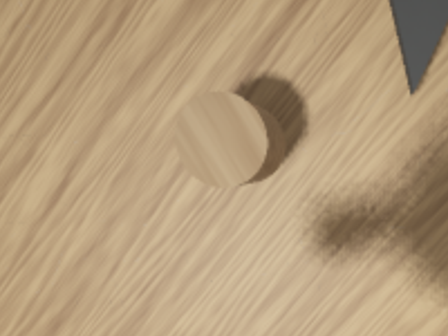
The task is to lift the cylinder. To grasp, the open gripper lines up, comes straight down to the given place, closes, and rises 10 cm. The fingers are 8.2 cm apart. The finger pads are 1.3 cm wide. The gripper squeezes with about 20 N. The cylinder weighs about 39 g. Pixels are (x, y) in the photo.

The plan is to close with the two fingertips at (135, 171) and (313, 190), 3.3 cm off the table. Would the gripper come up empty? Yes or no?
Yes
